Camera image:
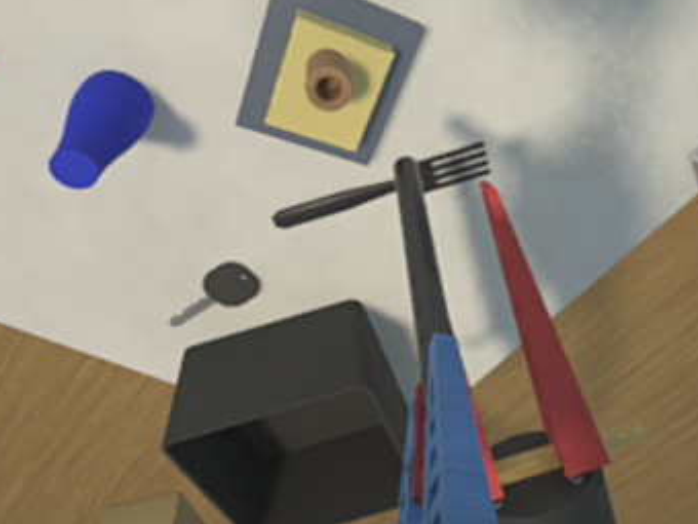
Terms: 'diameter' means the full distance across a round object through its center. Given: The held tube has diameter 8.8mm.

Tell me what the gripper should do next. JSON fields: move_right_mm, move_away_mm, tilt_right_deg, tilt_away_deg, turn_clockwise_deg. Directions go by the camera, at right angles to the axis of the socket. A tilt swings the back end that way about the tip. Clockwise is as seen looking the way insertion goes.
{"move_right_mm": -22.5, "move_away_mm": -17.6, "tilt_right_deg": 3, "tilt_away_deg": 0, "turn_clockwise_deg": 0}
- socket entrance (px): x=329, y=90
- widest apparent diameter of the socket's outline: 26 px
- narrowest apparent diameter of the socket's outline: 24 px
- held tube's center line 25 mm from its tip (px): x=412, y=206
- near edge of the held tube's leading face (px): x=404, y=156
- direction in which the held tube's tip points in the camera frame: [-0.12, -0.60, 0.79]
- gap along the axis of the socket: 35.4 mm
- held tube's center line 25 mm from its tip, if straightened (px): x=415, y=205
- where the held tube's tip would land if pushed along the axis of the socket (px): x=394, y=124
